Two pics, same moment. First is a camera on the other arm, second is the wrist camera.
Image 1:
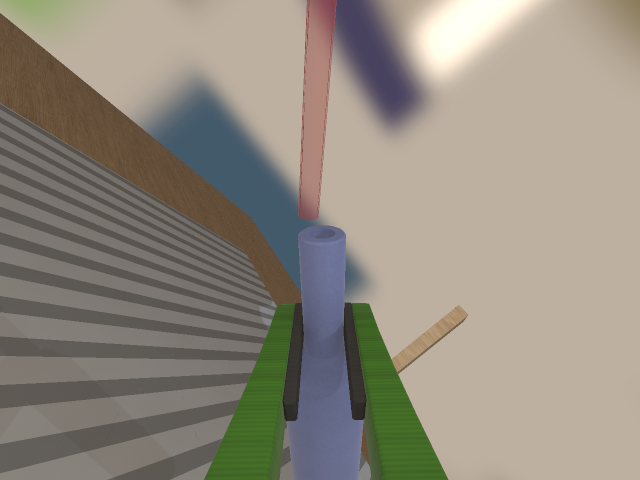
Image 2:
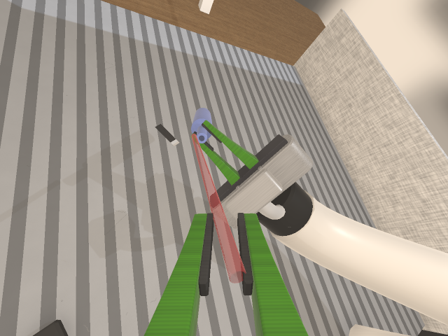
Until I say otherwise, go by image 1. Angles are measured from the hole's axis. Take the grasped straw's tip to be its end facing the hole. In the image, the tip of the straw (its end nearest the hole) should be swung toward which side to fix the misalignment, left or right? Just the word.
right
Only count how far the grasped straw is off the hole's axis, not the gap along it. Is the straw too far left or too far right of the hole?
left
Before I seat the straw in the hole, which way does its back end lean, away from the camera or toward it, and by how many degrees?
Toward the camera, by 5 degrees.
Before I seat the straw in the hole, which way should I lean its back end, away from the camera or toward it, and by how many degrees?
Away from the camera, by 5 degrees.
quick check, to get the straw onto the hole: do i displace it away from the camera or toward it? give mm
toward the camera, 6.6 mm
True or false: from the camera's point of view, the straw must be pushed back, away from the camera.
False
